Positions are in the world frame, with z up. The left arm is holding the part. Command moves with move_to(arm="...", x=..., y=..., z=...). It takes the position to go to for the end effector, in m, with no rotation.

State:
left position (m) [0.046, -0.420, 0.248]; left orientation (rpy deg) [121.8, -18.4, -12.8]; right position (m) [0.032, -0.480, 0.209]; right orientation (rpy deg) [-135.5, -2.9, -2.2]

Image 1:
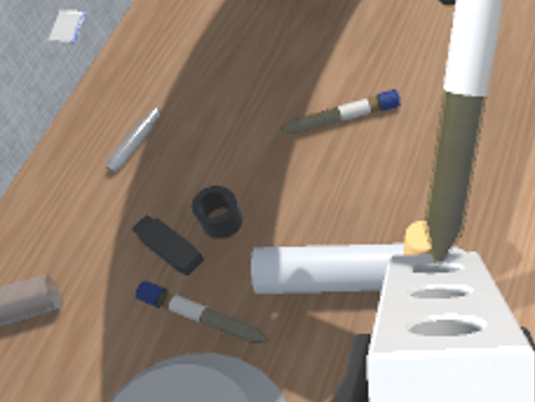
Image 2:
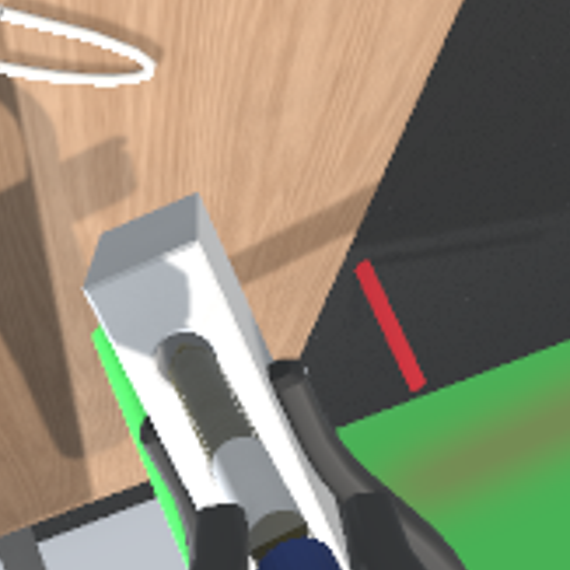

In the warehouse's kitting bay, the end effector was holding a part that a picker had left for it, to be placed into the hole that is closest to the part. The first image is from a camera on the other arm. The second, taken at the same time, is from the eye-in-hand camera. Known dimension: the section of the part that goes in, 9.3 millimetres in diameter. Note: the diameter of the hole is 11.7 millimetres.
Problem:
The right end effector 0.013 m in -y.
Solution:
move_to(arm="right", x=0.032, y=-0.493, z=0.209)
